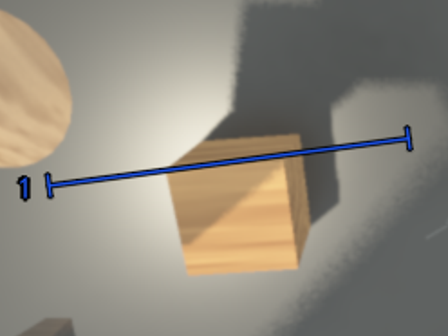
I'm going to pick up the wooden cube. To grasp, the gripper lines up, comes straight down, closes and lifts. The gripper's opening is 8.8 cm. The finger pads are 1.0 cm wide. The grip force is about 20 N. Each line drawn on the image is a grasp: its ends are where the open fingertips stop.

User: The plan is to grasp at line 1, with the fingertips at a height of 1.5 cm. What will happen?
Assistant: It's held firmly, and lifts cleanly.
